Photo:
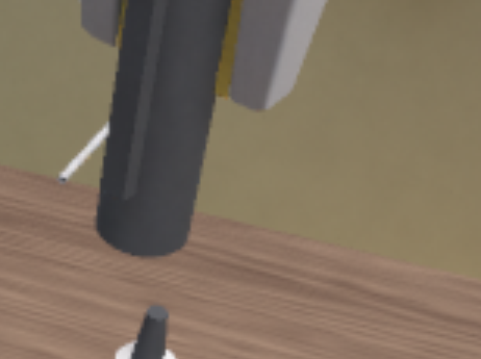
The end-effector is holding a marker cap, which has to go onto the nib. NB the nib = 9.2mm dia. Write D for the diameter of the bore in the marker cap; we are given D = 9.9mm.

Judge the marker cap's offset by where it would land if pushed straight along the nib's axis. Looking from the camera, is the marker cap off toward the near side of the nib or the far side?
Far side
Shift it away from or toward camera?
Toward
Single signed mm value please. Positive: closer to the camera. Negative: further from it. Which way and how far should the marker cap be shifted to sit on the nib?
4.7
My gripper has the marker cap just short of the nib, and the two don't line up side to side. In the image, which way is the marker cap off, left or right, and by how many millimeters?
Left, 4.1 mm
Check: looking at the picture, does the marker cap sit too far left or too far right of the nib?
Too far left
